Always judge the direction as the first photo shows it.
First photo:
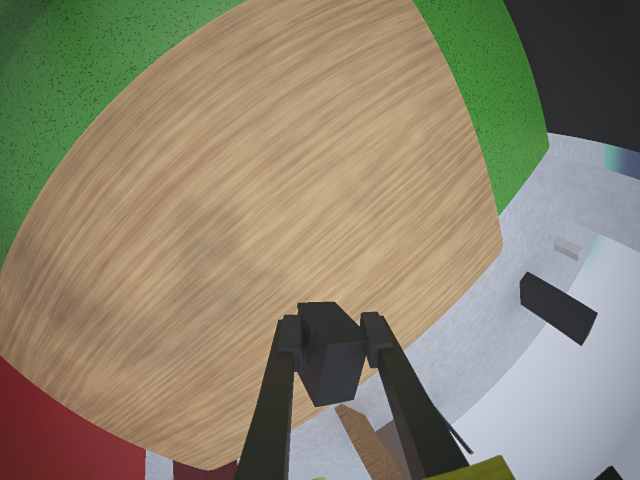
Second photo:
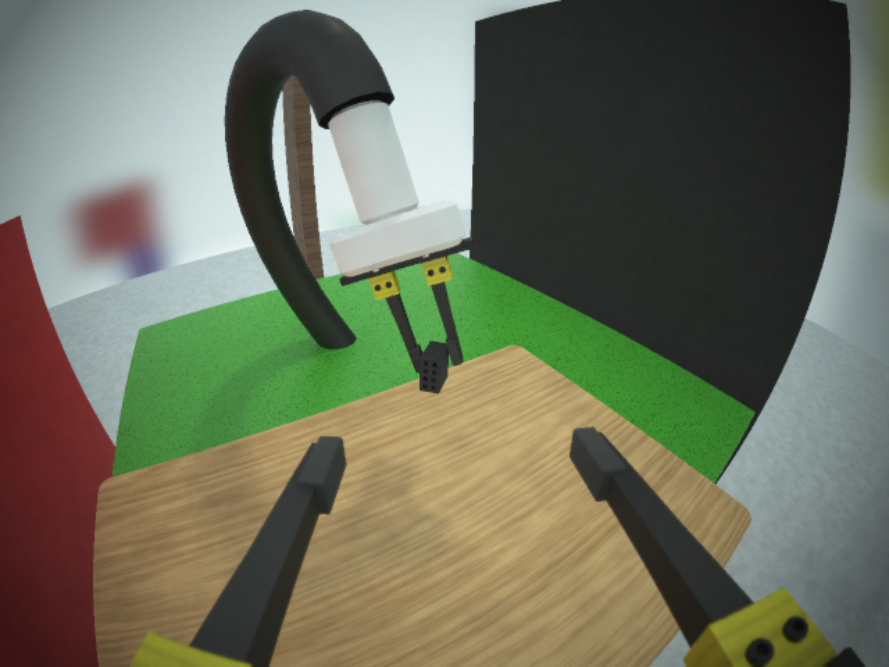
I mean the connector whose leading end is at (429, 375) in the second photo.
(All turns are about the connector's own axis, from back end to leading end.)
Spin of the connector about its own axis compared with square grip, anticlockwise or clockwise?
Anticlockwise

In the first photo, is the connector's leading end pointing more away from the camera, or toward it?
Away
